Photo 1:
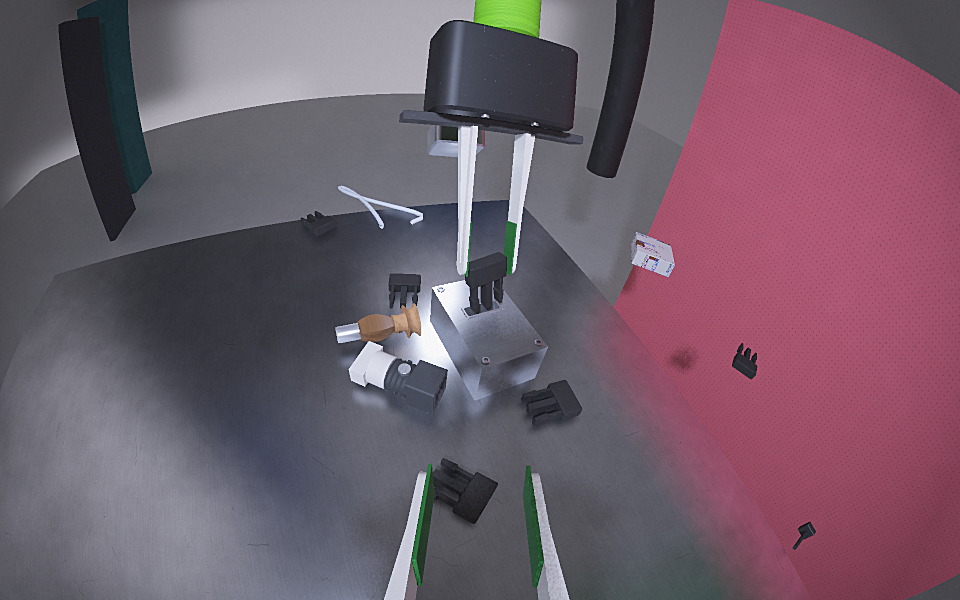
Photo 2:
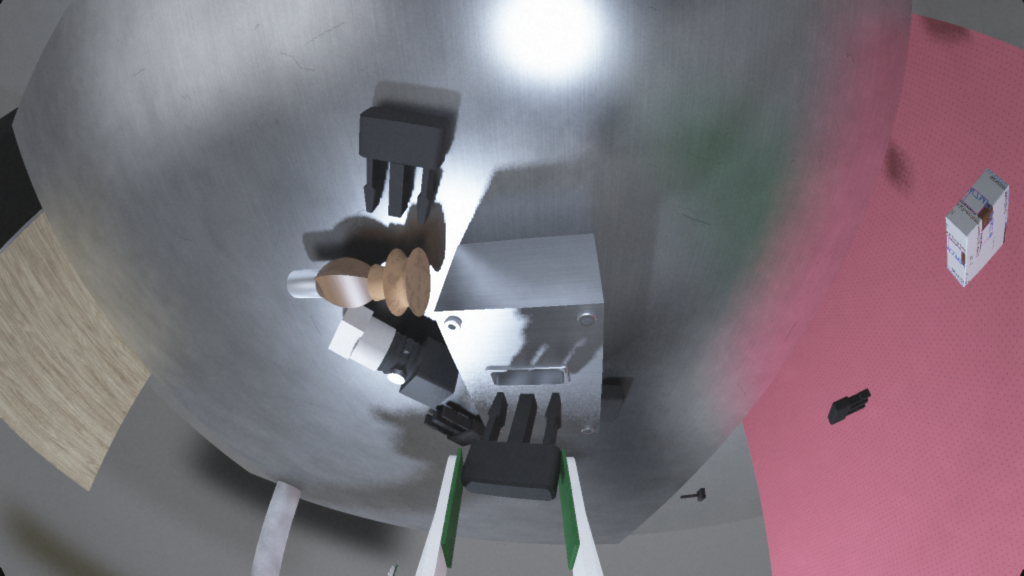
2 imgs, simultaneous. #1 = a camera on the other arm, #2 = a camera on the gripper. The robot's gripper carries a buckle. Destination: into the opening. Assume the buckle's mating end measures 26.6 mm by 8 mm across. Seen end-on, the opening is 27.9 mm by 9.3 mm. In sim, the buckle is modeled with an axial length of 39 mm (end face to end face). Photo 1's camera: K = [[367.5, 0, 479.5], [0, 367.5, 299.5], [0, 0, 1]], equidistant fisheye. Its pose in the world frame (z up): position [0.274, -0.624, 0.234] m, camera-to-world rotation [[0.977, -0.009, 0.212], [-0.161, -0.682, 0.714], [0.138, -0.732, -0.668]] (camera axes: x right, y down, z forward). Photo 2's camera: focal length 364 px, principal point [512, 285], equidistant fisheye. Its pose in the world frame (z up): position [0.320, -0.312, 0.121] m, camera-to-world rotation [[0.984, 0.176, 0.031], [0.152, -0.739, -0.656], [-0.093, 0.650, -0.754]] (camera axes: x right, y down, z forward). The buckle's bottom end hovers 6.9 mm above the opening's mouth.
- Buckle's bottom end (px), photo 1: [486, 305]
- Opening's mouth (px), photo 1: [482, 308]
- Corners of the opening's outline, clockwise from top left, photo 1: [463, 308], [494, 300], [500, 307], [468, 316]
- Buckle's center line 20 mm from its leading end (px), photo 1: [486, 283]
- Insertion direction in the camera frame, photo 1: [-0.14, 0.73, 0.67]
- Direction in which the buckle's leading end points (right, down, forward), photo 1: [0.02, 0.79, 0.61]
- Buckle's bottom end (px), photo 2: [529, 399]
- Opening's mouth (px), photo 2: [527, 378]
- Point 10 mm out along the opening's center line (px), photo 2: [525, 400]
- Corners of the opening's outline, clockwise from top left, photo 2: [489, 371], [563, 369], [564, 383], [494, 385]
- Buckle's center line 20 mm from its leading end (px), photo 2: [518, 442]
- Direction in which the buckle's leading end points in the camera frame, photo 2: [0.21, -0.53, 0.82]
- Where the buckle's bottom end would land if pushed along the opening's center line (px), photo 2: [530, 384]
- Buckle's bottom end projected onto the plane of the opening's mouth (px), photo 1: [485, 311]

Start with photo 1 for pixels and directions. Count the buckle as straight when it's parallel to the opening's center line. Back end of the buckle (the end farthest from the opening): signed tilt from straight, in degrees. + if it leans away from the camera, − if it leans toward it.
3.6°

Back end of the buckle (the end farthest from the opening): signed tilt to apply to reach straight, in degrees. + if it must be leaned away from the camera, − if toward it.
-3.6°

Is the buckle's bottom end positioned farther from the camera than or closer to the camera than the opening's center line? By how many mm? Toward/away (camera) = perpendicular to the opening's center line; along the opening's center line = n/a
3.0 mm closer

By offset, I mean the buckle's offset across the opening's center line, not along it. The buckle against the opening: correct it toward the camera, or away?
away

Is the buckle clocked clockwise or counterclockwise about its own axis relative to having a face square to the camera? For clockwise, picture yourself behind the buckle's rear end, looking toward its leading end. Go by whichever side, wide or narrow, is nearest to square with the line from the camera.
Counterclockwise

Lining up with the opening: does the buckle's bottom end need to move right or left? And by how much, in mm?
2.9 mm left

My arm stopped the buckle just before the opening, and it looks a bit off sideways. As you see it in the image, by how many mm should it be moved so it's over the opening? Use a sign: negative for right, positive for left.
+2.9 mm

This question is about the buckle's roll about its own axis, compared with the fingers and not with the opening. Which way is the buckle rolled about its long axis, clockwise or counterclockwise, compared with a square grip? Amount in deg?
13.2° counterclockwise

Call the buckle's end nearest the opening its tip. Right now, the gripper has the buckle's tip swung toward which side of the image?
Right

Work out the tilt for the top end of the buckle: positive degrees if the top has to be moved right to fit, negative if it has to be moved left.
+9.7°

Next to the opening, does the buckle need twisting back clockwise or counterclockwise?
clockwise

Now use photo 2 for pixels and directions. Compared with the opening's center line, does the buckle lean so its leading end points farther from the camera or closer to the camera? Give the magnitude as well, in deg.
7.5° farther

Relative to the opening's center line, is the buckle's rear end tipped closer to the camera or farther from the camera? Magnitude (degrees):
7.5° closer
